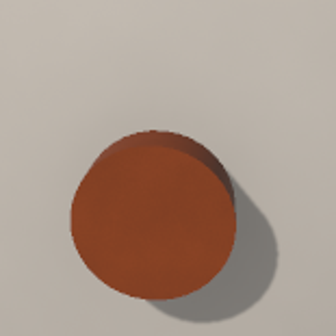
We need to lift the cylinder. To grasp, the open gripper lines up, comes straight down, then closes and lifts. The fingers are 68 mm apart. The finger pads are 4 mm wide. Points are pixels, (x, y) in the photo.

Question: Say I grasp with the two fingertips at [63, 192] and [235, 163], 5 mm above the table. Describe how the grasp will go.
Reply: It's held firmly, and lifts cleanly.
